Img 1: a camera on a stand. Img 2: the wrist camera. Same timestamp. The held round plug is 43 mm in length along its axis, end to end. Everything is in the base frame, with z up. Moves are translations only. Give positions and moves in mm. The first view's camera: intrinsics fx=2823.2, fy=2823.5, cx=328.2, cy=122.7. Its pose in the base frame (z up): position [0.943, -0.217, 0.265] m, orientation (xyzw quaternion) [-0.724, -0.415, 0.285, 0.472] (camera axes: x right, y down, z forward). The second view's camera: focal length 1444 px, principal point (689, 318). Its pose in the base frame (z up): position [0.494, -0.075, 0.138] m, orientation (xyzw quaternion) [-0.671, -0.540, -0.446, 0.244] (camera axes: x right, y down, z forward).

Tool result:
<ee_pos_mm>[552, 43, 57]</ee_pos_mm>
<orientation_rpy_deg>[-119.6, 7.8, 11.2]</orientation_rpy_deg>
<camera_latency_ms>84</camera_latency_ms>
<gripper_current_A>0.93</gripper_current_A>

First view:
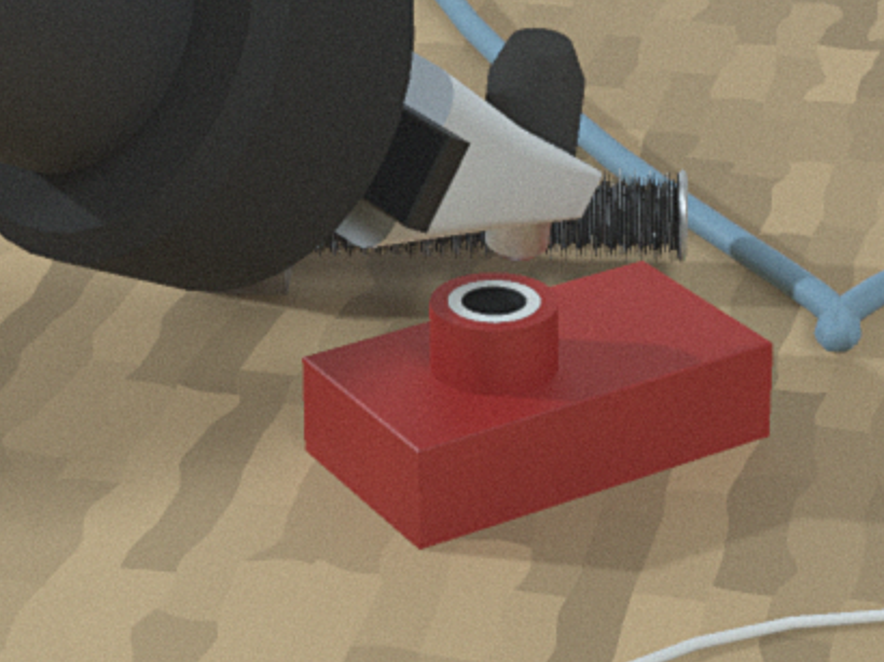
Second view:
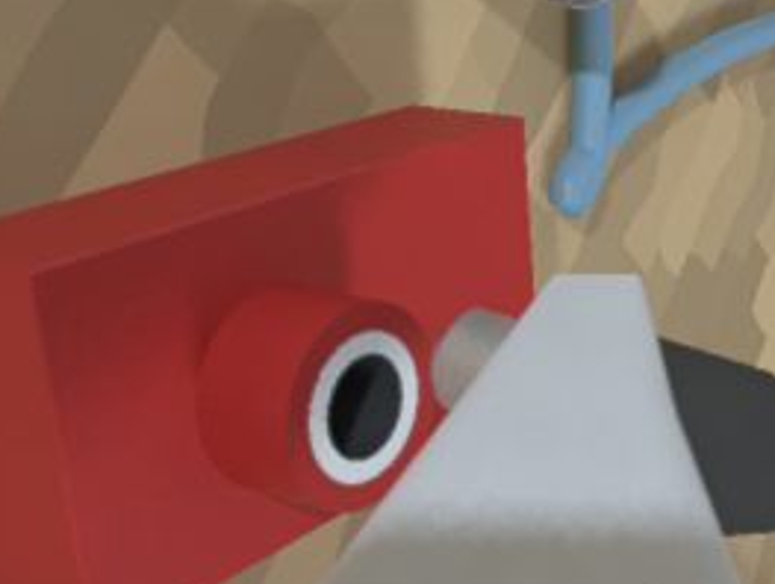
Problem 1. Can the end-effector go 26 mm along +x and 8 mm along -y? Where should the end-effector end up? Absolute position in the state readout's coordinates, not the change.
[578, 35, 57]

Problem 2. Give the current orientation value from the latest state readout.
[-119.6, 7.8, 11.2]
